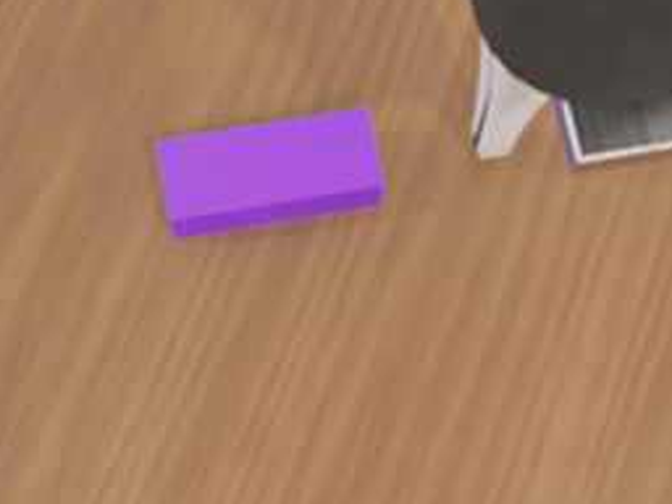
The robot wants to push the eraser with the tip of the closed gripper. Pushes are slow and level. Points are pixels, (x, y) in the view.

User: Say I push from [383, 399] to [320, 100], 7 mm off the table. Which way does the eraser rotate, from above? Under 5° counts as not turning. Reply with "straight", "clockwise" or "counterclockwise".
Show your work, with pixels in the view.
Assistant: In the view, it goes mostly up.
The center of mass is at [270, 173].
The push's line passes right of the center of mass.
Pushing up, right of the center of mass, turns it counterclockwise.
Answer: counterclockwise
